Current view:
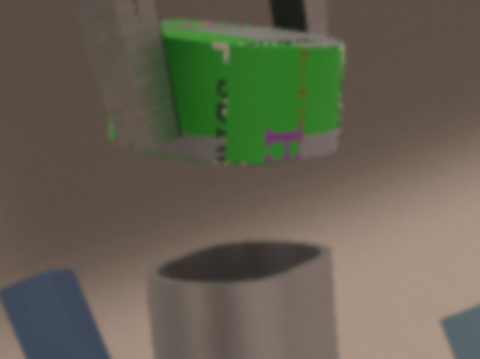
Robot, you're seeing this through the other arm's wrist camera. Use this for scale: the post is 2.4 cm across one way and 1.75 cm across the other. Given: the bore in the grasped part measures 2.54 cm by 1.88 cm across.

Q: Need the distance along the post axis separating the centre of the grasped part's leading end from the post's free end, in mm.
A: 12.2

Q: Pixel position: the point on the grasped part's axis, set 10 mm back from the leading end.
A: [232, 62]

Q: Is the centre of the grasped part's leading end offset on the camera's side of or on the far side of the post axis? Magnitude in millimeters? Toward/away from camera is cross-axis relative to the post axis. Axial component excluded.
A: 12.6 mm to the far side

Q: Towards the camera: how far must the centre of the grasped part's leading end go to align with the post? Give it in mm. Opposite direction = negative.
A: 12.6

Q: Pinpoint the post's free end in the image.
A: [241, 260]

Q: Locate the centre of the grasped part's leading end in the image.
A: [230, 143]

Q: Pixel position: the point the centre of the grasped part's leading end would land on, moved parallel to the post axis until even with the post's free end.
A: [238, 239]
